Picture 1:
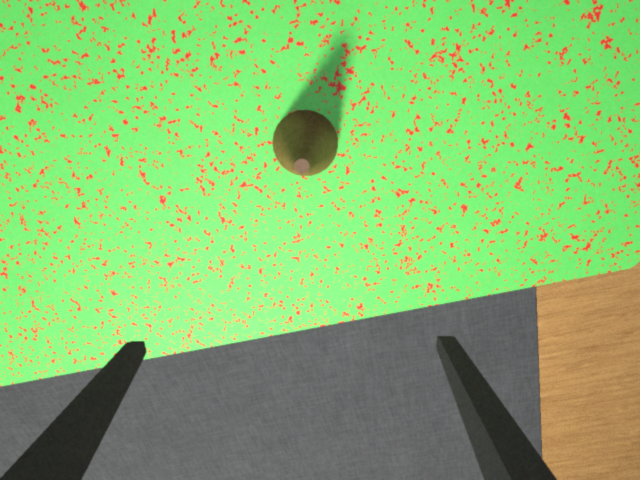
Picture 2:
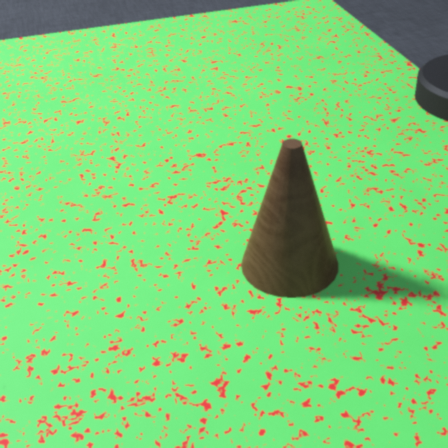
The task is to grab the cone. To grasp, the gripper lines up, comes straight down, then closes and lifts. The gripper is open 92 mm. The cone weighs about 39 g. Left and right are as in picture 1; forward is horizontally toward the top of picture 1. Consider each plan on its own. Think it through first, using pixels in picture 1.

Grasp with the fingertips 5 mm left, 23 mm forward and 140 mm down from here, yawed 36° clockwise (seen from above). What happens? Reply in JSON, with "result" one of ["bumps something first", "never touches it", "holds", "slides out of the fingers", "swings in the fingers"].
Open fingertips: (229, 122) and (354, 208)
Their height above the table: 80 mm
Way in: clear.
Between the pads: nothing. They close 5 mm short of it.
Answer: {"result": "never touches it"}

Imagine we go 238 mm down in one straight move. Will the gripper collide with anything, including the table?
Path of the gripper's tip: (291, 343) to (307, 166)
Height above the table: 220 mm to -18 mm
After 220 mm, a finger hits the table at (368, 172).
Answer: Yes.

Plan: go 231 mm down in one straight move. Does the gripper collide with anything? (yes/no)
Path of the gripper's tip: (291, 343) to (307, 167)
Height above the table: 220 mm to -12 mm
After 221 mm, a finger hits the table at (368, 172).
Answer: yes
